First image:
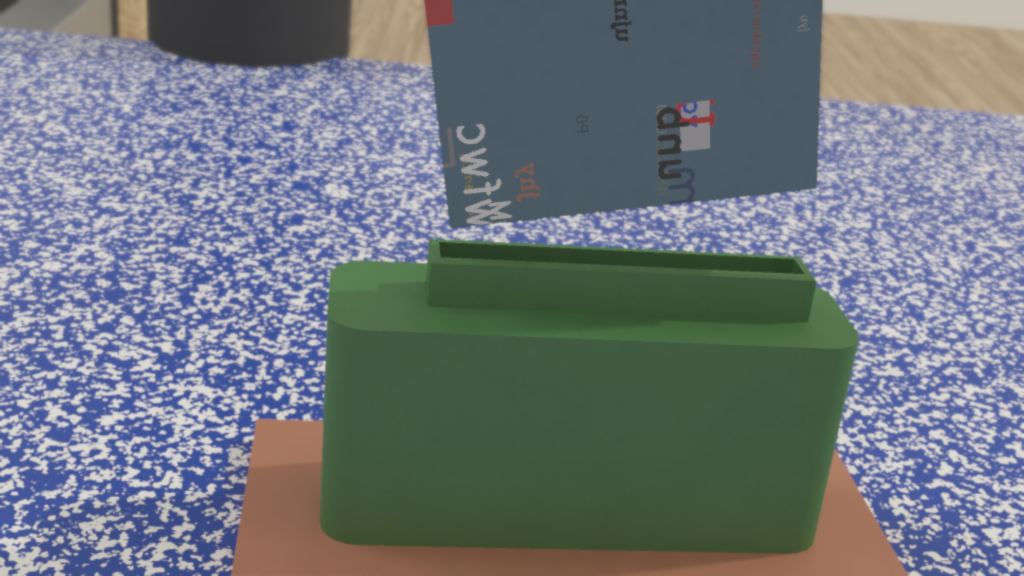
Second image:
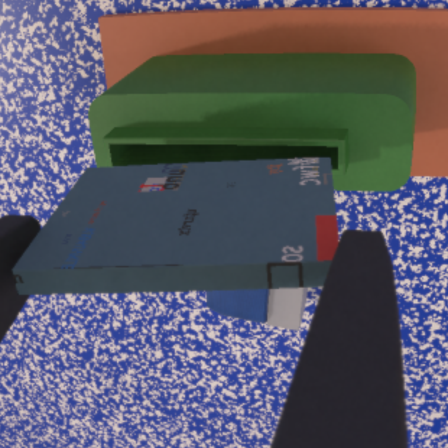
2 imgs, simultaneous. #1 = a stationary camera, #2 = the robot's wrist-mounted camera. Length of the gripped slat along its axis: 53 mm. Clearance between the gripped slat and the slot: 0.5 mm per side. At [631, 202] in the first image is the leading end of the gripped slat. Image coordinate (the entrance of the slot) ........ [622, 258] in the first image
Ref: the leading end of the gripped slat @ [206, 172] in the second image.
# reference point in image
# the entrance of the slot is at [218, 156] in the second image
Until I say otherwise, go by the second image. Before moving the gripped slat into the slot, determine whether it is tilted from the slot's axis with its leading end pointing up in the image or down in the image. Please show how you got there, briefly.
Leading end at [206, 172]
50 mm back along its center line: [173, 270]
If it were straight, that would be at [130, 281]
The difference has a component of 12.0 px up in the image
At about 4.7 px/mm, that's 12.0 / 4.7 = 2.6 mm
Its tail end leans asin(2.6 / 50) = 3° that way, so its leading end points down in the image
So: Down

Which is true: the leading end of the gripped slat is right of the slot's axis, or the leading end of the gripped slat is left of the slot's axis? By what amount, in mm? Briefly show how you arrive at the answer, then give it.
Leading end at [206, 172], slot at [218, 156]
Gap along the axis ≈ 10.1 mm
Pushed straight in, it lands at [217, 156]
Its miss has a component of 0.9 px left
Scale that way ≈ 3.72 px/mm
Offset = 0.9 / 3.72 = 0.2 mm
So: 0.2 mm left

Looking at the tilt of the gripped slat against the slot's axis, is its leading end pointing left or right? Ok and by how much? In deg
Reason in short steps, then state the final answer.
Leading end at [206, 172]
50 mm back along its center line: [173, 270]
If it were straight, that would be at [130, 281]
The difference has a component of 43.4 px right
At about 5.03 px/mm, that's 43.4 / 5.03 = 8.6 mm
Its tail end leans asin(8.6 / 50) = 10° that way, so its leading end points left
So: 10° left
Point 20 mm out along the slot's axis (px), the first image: [638, 145]
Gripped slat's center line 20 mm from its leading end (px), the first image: [627, 87]
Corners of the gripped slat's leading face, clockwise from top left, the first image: [448, 215], [808, 176], [817, 189], [449, 228]
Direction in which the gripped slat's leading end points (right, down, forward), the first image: [0.08, 0.88, 0.47]
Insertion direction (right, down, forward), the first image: [-0.09, 0.91, 0.41]
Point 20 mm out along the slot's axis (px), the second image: [195, 189]
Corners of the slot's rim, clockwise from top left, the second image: [108, 144], [337, 146], [338, 170], [112, 166]
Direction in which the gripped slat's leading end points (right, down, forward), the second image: [-0.07, -0.41, 0.91]
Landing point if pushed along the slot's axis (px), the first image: [624, 258]

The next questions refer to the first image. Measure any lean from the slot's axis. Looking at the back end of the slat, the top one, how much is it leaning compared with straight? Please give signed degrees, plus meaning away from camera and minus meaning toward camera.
-5°
